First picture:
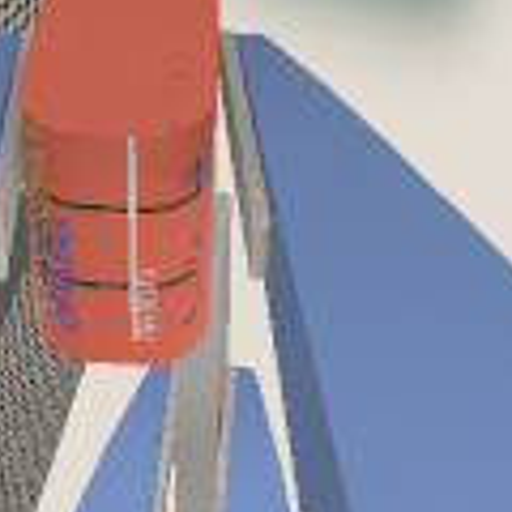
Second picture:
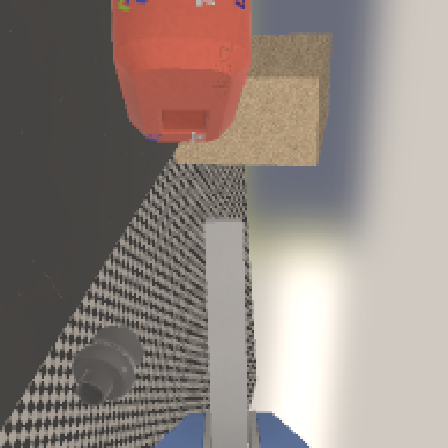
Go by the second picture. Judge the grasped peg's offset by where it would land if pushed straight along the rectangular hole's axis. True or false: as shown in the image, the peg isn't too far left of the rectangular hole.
True

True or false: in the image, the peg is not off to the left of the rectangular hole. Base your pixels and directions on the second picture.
True

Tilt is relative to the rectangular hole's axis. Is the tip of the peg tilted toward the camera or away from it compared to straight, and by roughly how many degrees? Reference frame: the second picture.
Toward the camera, 2°

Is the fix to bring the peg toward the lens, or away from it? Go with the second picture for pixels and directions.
Toward the lens, 10.7 mm.
